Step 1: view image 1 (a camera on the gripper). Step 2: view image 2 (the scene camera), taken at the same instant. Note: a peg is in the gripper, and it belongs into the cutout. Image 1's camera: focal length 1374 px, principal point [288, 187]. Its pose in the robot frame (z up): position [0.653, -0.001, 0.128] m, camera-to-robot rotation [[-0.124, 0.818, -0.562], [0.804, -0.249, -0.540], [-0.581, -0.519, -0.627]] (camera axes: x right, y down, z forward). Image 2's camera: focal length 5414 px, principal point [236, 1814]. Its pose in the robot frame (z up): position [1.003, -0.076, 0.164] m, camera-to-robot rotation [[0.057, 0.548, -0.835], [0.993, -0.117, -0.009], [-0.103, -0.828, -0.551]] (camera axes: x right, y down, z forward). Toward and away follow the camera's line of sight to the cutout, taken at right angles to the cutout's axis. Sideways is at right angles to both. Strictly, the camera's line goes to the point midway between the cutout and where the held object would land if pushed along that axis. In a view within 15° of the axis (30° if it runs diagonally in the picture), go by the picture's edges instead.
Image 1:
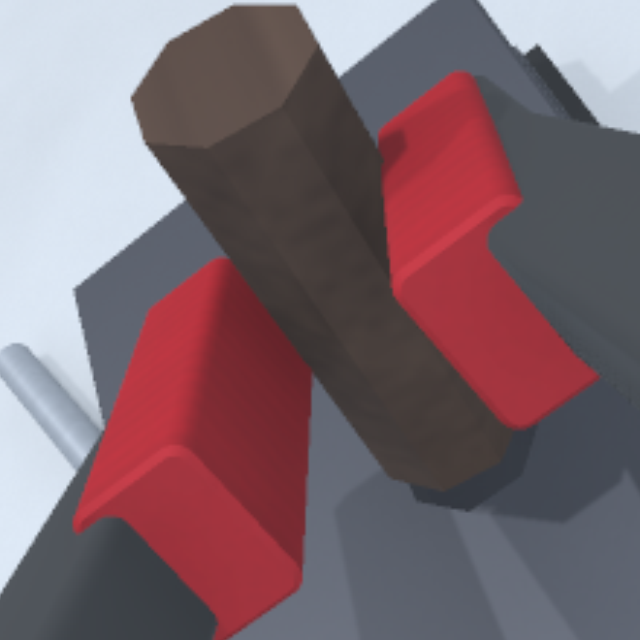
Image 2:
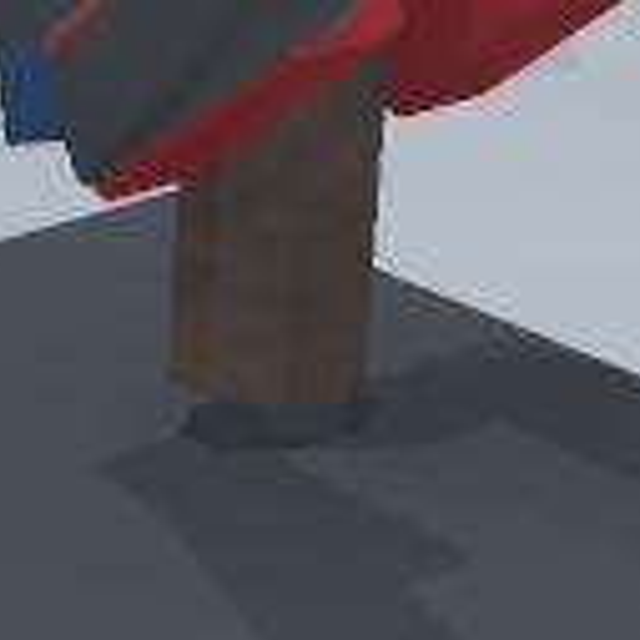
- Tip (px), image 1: [445, 420]
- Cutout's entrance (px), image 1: [466, 434]
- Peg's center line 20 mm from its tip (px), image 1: [365, 295]
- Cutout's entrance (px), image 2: [279, 417]
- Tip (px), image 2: [265, 383]
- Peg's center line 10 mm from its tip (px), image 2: [274, 250]
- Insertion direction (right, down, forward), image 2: [0.10, 0.83, 0.55]
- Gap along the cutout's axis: 2.6 mm
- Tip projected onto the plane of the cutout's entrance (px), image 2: [269, 416]
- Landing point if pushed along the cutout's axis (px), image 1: [459, 431]

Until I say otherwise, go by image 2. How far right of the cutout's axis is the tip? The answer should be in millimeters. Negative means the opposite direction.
-0.8

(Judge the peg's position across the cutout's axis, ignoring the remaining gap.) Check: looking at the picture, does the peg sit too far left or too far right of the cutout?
Too far left

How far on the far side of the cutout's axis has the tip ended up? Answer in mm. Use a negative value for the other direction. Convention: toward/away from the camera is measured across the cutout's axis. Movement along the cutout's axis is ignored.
0.4

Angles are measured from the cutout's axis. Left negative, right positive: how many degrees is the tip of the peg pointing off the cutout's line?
-10°

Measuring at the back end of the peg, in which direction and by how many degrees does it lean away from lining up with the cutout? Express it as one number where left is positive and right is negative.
-10°

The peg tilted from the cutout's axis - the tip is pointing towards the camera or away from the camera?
Towards

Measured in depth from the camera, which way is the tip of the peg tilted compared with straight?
Toward the camera

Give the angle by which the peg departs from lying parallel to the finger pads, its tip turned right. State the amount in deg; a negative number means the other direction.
-12
